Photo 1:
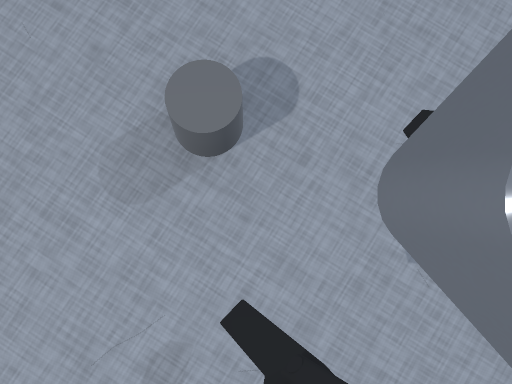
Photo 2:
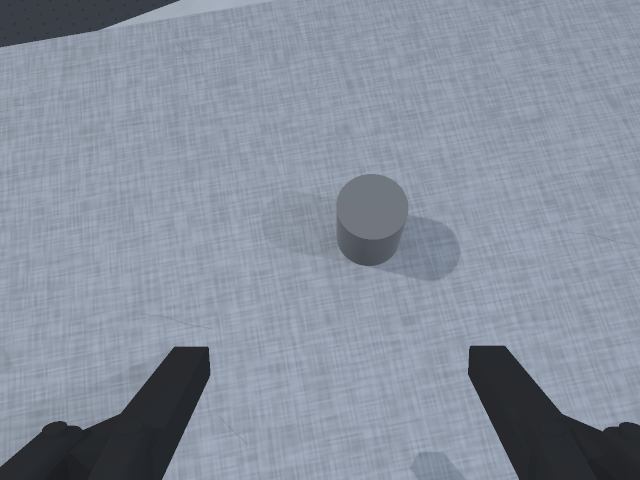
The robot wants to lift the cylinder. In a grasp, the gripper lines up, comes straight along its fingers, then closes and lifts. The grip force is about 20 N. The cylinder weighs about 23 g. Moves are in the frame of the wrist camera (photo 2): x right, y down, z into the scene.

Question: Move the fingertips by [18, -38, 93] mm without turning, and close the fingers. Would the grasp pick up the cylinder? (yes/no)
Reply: yes

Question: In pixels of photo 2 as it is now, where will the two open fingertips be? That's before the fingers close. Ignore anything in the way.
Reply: [291, 230] and [452, 229]

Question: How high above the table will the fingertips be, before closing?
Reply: 23 mm

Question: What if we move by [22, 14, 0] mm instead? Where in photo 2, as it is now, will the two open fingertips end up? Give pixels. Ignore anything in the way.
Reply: [289, 411] and [549, 411]

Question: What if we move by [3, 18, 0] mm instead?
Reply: [222, 427] and [481, 427]

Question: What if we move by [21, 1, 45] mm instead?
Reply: [294, 336] and [494, 335]

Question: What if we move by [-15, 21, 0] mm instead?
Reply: [155, 436] and [413, 436]

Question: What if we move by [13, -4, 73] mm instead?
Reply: [277, 311] and [452, 311]

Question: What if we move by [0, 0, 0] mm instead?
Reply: [209, 361] and [468, 361]

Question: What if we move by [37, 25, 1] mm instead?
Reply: [342, 451] and [601, 452]

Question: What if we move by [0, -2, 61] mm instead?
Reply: [241, 321] and [425, 320]
